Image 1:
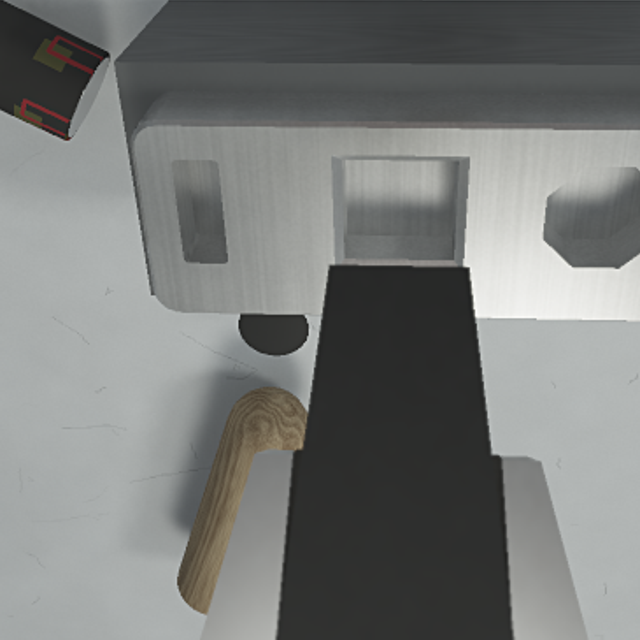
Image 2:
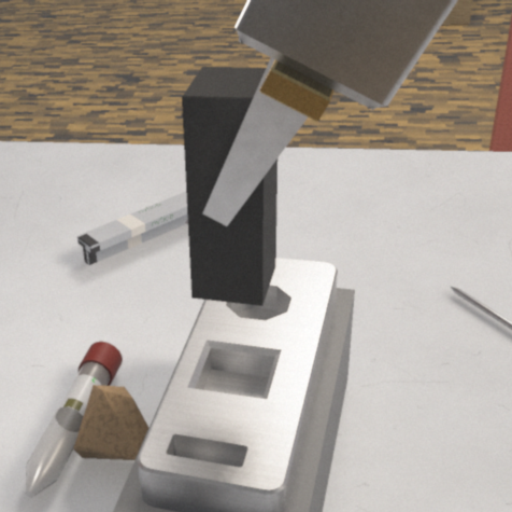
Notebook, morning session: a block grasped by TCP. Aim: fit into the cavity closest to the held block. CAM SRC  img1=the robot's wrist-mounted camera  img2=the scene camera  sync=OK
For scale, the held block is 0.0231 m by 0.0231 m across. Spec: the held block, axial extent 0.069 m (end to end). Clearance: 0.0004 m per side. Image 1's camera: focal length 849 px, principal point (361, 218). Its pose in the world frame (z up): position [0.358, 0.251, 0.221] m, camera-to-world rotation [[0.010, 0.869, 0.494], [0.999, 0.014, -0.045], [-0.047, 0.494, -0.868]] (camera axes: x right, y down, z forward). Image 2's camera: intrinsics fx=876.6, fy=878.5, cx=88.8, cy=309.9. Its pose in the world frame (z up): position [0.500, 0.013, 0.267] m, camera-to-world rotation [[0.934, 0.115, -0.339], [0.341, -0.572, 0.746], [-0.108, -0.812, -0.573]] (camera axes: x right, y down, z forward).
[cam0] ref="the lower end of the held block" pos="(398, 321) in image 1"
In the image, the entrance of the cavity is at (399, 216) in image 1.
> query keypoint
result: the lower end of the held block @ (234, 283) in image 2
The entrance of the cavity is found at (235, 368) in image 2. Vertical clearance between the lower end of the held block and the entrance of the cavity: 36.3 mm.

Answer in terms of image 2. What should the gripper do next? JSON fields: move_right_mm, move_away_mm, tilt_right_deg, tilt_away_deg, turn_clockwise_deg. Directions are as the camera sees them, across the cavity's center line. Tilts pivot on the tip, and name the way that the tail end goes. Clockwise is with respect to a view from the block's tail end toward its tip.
{"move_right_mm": -0.1, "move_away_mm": 0.0, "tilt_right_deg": 0, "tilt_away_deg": 0, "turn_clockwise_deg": 0}
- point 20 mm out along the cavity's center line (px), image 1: (398, 268)
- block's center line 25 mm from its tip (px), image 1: (397, 424)
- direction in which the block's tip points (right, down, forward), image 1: [0.05, -0.49, 0.87]
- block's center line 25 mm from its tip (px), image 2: (233, 216)
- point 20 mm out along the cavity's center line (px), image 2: (234, 322)
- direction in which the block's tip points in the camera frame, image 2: [0.11, 0.81, 0.57]
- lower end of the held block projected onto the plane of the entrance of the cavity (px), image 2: (235, 368)
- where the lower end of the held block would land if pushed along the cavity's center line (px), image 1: (399, 216)
